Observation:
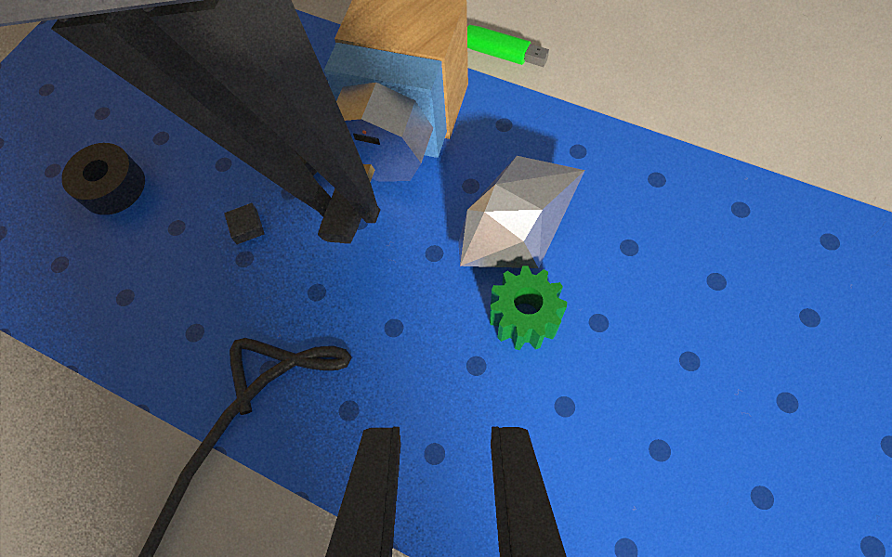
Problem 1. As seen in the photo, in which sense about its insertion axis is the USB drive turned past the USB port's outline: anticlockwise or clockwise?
anticlockwise
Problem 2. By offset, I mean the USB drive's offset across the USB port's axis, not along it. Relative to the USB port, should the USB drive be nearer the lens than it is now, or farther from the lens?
Nearer
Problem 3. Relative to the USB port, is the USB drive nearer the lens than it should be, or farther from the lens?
Farther
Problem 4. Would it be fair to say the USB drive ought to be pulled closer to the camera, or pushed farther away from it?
pulled
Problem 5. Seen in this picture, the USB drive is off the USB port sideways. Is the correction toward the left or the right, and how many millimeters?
Toward the left, 2.9 mm
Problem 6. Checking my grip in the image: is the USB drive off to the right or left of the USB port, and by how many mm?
Right, 2.9 mm
